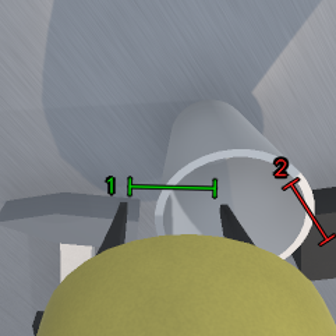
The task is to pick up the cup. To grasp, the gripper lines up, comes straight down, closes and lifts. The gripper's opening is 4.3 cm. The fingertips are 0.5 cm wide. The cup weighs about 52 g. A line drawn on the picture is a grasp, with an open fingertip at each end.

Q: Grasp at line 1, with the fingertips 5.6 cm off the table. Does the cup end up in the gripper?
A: Yes.
